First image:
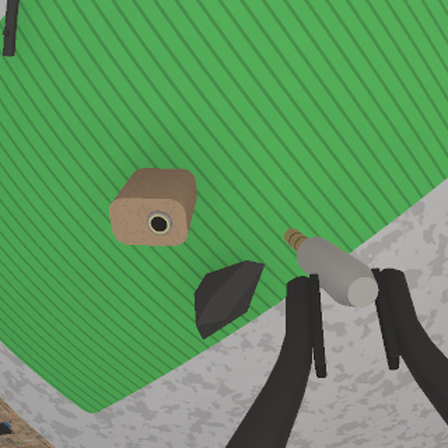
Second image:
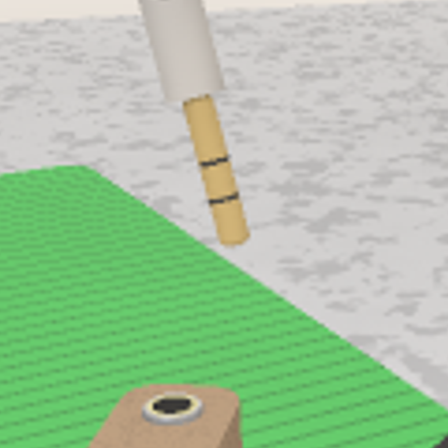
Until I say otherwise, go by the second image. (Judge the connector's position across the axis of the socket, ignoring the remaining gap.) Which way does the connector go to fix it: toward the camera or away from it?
Toward the camera, 51 mm.
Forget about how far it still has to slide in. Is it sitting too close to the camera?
No
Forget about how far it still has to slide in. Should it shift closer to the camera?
Yes
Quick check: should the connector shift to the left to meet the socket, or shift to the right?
It should shift to the left.
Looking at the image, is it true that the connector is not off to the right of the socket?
No
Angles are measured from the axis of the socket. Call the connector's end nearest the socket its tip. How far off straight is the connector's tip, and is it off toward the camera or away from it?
12°, toward the camera
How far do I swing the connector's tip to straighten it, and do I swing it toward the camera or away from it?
12°, away from the camera
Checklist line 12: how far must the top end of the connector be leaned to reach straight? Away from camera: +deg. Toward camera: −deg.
-12°
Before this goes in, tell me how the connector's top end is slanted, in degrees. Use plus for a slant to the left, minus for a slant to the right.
+12°
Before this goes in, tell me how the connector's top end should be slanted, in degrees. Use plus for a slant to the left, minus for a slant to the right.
-12°
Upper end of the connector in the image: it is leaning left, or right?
left
